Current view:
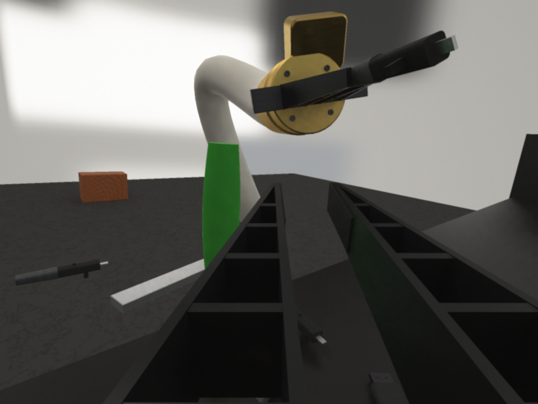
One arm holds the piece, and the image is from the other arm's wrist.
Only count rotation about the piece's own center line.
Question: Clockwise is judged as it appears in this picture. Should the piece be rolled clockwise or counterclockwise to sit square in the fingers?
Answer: Clockwise
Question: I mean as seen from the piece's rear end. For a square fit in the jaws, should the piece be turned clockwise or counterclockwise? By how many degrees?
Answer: 20° counterclockwise
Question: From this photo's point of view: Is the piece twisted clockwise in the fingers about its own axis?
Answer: No
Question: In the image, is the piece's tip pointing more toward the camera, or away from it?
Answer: Toward
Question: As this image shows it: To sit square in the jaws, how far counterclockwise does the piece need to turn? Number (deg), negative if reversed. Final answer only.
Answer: -20
